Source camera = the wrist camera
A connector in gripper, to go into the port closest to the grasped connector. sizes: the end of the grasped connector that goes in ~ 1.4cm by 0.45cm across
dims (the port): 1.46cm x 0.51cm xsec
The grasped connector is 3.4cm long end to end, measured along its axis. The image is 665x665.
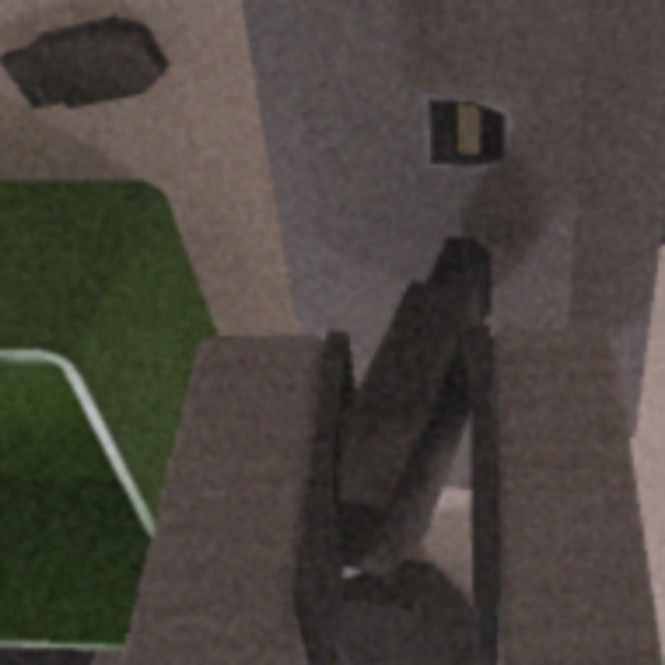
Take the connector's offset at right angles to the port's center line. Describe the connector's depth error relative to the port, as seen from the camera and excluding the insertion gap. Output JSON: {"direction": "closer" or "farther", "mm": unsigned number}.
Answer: {"direction": "closer", "mm": 2}
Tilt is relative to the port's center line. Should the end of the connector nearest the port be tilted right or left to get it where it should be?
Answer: left
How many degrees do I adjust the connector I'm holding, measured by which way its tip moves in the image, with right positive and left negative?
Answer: -9.3°
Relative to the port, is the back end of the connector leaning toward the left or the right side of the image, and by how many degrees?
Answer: Toward the left side, 9.3 degrees
